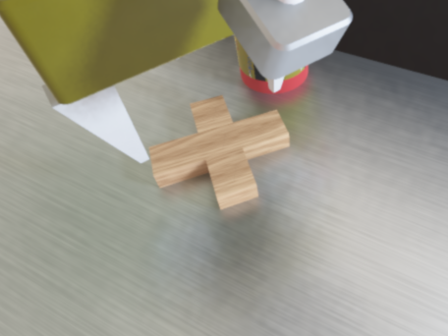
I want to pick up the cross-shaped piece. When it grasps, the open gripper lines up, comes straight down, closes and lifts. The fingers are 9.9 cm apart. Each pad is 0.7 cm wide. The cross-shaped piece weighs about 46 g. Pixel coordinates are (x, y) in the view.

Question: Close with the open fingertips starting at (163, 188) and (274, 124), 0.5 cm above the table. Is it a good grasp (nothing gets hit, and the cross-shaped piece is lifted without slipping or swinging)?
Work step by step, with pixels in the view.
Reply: Way in: a finger hits the cross-shaped piece at (271, 113).
Answer: No.
